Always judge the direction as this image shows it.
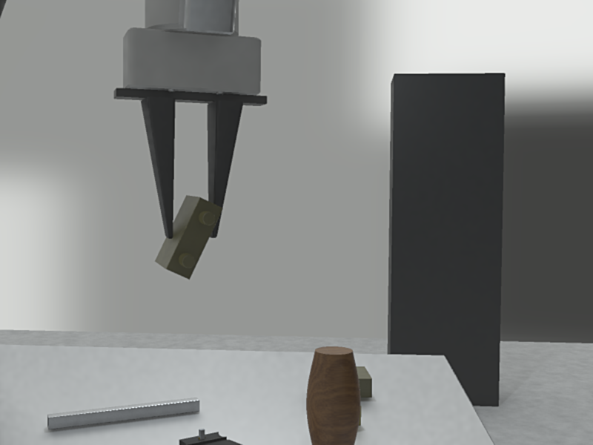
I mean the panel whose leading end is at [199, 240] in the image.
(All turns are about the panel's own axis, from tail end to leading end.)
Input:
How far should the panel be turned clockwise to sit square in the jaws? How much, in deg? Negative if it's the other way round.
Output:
-25
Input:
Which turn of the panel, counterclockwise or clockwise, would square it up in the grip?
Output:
counterclockwise
